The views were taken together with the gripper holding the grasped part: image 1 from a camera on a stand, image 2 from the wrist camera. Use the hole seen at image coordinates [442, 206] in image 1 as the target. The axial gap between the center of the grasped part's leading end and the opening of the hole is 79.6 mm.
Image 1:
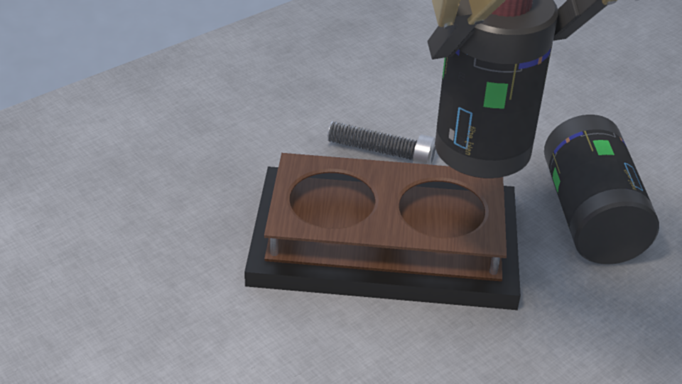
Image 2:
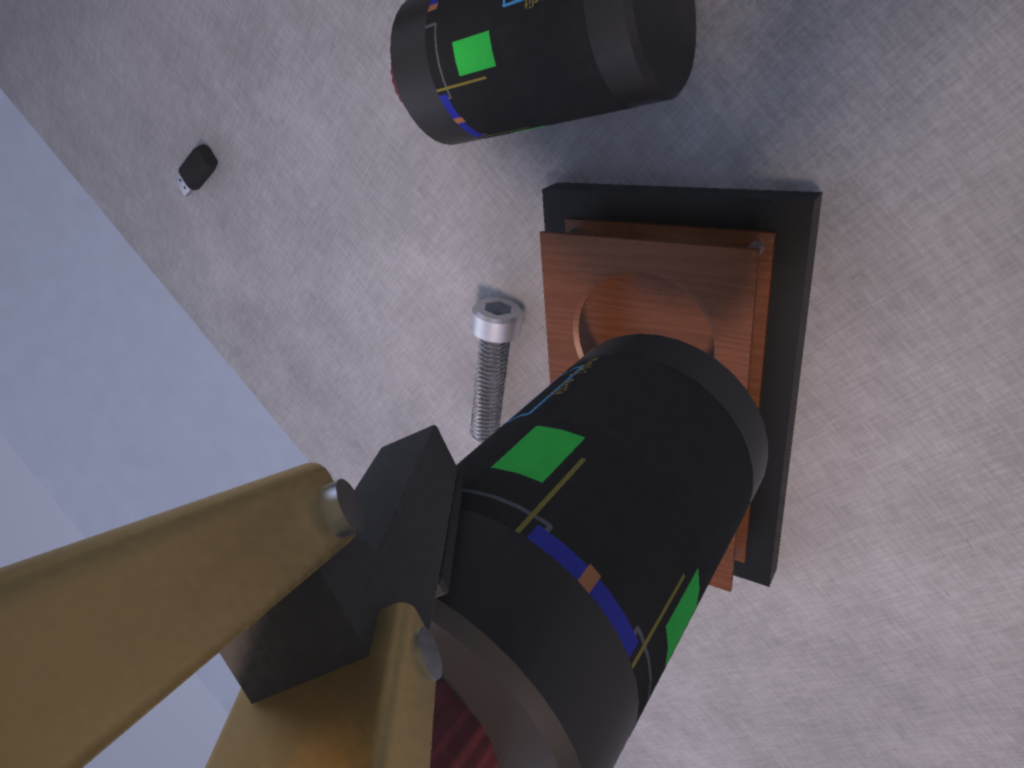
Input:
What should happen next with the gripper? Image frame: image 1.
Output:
Move the grasped part 19.5 mm left and 38.2 mm to the far side. Then slide it straight in.
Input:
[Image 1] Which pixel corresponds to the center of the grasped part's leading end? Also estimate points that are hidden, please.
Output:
[482, 149]
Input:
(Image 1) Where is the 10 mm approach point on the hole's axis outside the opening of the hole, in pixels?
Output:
[443, 195]
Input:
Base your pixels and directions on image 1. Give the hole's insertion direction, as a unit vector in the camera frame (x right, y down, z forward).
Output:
[-0.03, 0.76, 0.65]
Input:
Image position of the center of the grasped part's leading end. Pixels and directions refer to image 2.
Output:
[660, 429]
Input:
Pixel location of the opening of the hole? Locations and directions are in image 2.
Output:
[641, 343]
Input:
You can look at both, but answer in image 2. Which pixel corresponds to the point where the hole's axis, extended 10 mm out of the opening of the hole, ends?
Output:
[630, 353]
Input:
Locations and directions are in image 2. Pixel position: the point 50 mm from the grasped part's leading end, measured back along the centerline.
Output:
[567, 545]
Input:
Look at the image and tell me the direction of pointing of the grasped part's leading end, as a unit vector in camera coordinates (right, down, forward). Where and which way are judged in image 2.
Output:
[0.54, -0.43, 0.72]
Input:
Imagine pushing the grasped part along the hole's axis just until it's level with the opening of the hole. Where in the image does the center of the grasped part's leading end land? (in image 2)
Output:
[749, 318]
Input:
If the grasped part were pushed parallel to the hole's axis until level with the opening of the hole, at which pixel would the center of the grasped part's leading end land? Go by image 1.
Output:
[467, 251]
